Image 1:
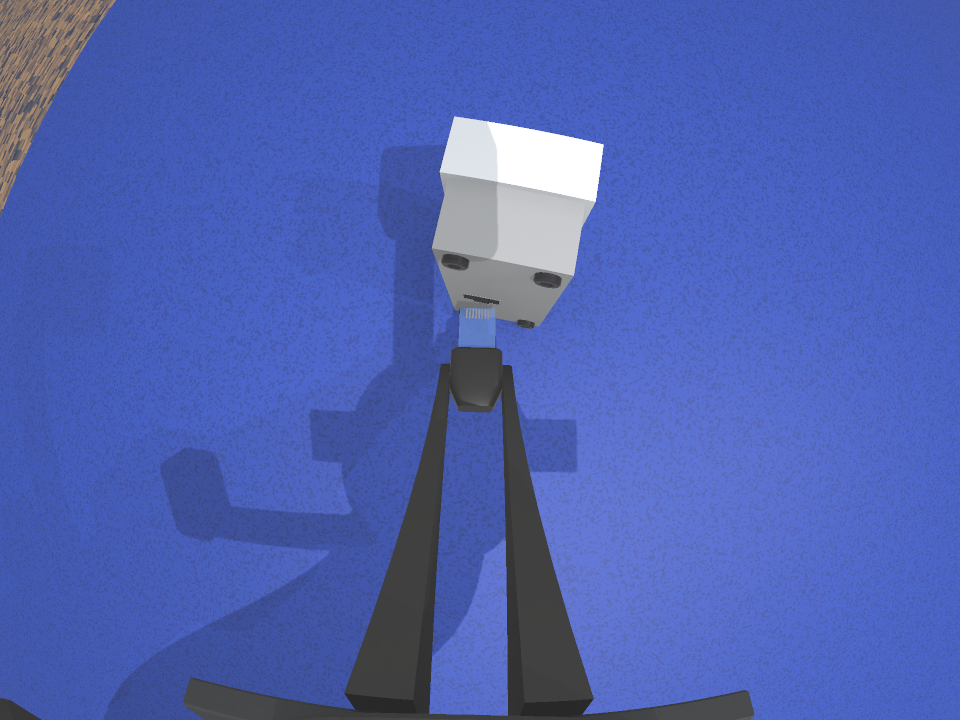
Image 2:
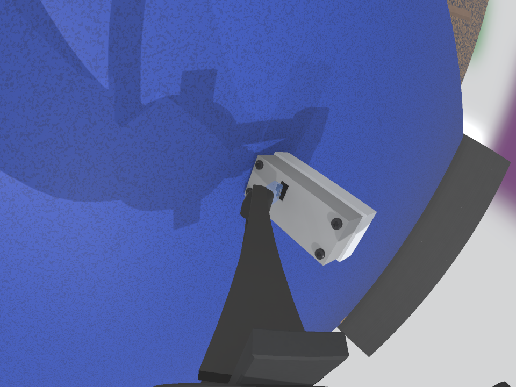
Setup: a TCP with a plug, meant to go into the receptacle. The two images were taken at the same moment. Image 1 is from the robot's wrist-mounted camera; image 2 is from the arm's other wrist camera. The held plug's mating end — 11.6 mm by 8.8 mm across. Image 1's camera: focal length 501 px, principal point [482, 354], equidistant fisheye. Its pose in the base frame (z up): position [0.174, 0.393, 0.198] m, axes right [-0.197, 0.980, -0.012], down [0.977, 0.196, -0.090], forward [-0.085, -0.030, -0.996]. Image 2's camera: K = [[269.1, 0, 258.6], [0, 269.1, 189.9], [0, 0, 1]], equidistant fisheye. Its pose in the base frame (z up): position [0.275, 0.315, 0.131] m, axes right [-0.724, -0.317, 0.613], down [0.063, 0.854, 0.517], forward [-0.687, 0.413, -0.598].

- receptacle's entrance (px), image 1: [481, 299]
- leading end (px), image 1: [477, 312]
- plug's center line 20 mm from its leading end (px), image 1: [476, 368]
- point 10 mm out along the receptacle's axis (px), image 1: [475, 328]
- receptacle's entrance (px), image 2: [282, 191]
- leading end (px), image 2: [277, 190]
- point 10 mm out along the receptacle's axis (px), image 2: [271, 192]
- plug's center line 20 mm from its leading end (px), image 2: [259, 202]
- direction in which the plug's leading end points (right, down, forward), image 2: [0.56, -0.36, 0.75]
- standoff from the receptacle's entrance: 4 mm
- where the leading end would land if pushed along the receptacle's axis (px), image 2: [281, 189]
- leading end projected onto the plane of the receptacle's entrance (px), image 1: [480, 299]
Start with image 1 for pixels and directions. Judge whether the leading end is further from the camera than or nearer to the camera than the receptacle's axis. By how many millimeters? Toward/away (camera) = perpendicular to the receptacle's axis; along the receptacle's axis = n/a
further, 1 mm
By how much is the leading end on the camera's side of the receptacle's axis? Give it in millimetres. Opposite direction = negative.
-1
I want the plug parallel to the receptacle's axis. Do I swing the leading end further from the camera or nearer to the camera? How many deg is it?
nearer, 17 degrees
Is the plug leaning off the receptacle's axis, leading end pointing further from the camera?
yes
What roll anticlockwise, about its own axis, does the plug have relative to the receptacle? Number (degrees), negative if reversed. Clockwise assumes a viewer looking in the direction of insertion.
0
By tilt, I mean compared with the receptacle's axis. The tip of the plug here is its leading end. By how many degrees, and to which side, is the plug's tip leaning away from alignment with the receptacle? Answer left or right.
9 degrees, left
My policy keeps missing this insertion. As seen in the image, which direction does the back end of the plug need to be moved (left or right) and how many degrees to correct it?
Left, 9 degrees
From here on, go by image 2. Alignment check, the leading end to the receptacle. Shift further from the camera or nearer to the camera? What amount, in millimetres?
nearer, 1 mm
